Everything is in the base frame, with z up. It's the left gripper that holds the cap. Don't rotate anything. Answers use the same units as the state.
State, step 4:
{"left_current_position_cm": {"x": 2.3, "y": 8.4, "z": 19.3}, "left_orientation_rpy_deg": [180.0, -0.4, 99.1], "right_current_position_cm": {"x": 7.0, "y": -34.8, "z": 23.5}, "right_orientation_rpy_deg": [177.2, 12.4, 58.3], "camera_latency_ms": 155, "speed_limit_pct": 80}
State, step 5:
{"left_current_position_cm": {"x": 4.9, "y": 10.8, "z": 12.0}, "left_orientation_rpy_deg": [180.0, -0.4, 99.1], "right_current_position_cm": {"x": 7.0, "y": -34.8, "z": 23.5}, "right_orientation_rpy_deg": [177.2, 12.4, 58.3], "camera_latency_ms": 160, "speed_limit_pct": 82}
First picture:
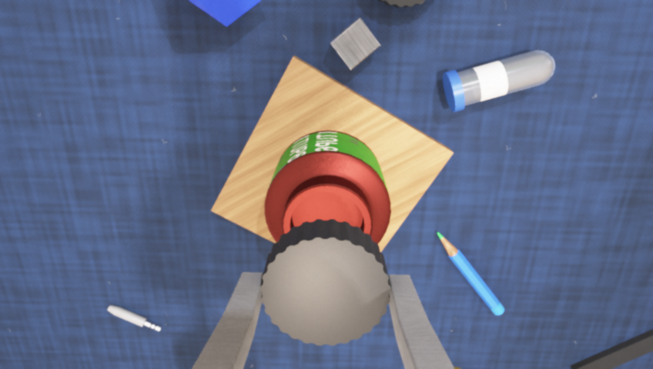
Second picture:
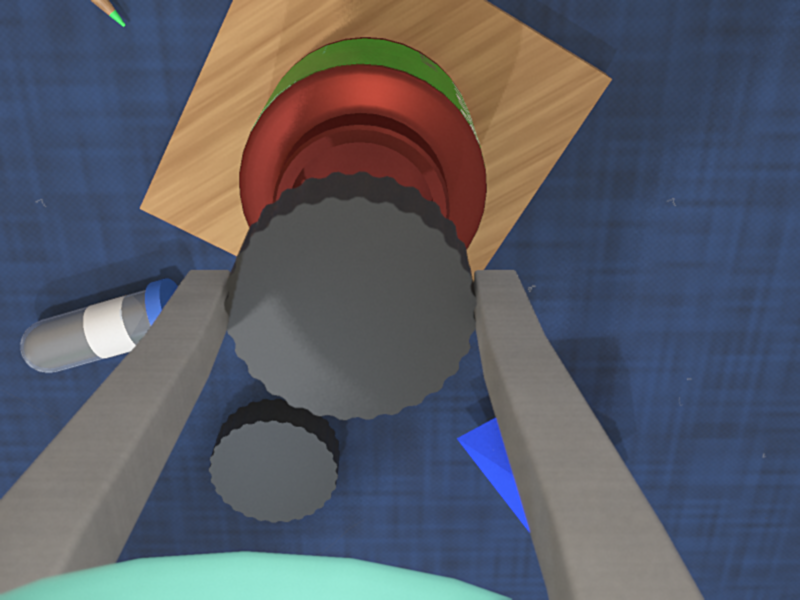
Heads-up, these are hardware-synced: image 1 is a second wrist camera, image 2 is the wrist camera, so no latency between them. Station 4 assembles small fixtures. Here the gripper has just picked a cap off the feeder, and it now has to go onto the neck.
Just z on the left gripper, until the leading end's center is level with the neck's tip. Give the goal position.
{"x": 4.9, "y": 10.8, "z": 7.5}
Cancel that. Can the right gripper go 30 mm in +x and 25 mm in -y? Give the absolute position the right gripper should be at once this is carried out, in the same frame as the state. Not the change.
{"x": 10.0, "y": -37.3, "z": 23.5}
